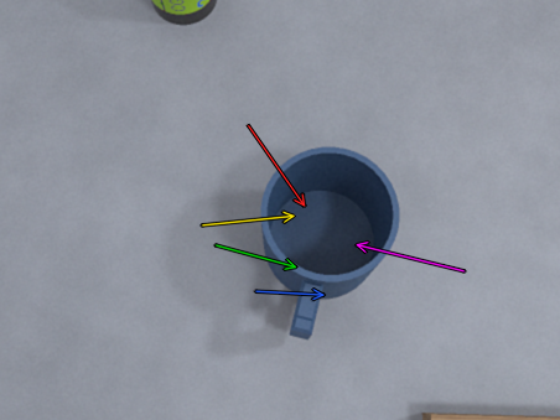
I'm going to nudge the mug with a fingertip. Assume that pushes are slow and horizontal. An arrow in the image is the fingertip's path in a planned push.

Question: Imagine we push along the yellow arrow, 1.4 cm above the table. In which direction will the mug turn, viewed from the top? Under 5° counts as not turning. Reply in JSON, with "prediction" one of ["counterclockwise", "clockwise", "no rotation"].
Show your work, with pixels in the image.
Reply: The push goes from [202, 225] to [293, 216].
In the image, it goes mostly right.
The center of mass is at [322, 240]. Projected to the push's height, it's at [320, 246].
The push's line passes above the center of mass.
Pushing right, above the center of mass, turns it clockwise.
Answer: {"prediction": "clockwise"}
